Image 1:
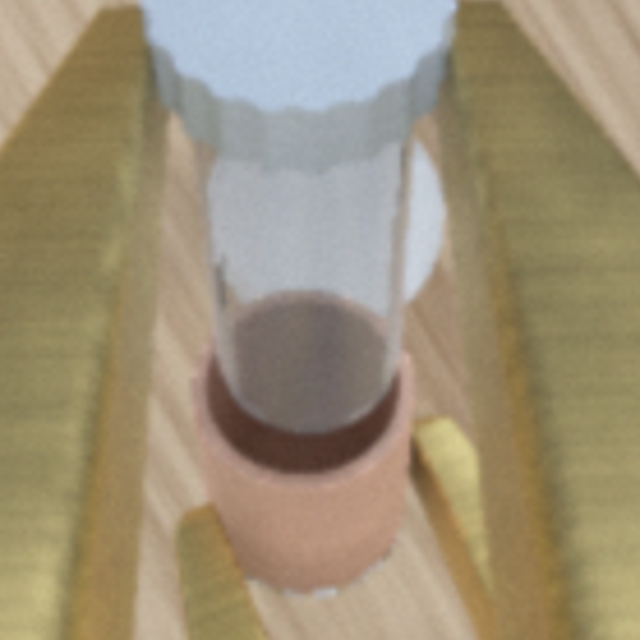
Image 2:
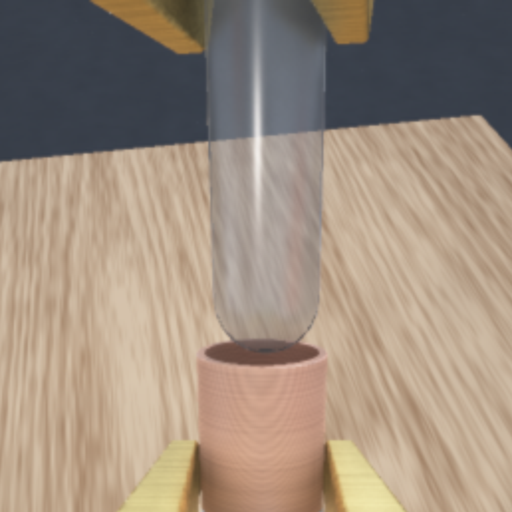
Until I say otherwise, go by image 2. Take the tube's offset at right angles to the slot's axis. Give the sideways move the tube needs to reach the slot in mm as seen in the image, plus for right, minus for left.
-1.2 mm
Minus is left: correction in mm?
-1.2 mm
